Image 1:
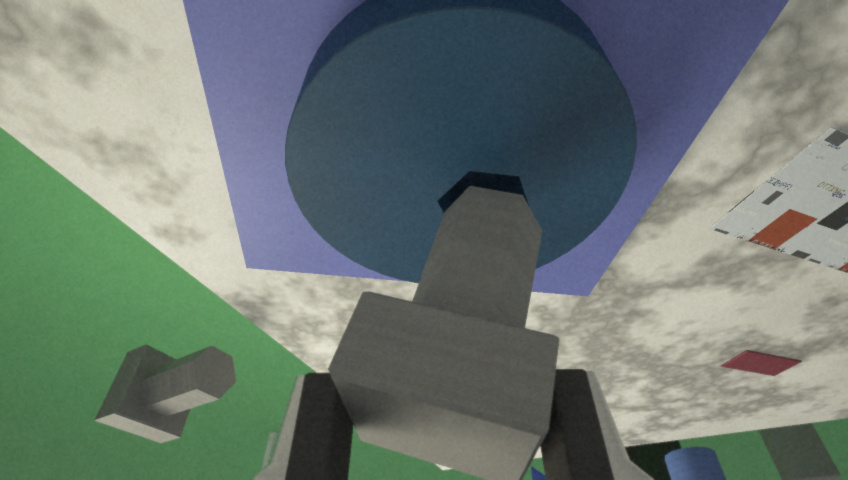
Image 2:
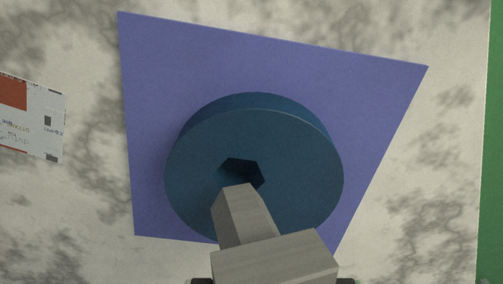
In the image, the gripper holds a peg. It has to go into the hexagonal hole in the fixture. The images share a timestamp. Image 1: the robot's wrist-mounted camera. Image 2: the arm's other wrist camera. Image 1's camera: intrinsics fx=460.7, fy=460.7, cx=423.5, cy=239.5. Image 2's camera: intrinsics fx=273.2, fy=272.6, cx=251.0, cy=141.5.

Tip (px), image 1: [492, 221]
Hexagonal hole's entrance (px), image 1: [484, 205]
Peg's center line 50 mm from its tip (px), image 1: [450, 377]
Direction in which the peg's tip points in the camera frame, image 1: [0.28, -0.74, 0.61]
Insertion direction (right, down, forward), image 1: [0.00, -0.74, 0.68]
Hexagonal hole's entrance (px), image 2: [238, 178]
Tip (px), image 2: [236, 203]
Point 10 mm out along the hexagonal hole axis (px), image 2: [238, 189]
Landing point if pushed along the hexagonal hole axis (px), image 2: [237, 187]
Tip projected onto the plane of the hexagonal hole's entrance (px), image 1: [487, 190]

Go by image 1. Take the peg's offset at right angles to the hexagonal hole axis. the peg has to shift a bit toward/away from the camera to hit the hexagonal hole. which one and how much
away, 6.5 mm

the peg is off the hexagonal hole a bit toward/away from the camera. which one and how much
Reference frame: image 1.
toward, 6.5 mm

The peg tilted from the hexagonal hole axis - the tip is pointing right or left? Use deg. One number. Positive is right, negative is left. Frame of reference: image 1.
17

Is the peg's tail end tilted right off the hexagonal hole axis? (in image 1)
No

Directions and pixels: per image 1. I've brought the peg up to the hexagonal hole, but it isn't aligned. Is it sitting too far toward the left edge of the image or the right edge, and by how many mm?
The right edge, 1.8 mm

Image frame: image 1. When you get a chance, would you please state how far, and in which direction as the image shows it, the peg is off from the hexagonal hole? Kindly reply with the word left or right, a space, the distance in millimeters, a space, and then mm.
right 1.8 mm

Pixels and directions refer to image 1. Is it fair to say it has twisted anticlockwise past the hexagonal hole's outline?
Yes

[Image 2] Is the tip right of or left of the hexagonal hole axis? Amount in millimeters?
Left, 0.2 mm

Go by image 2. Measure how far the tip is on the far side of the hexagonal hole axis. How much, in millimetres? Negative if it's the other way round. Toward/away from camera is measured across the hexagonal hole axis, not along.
6.7
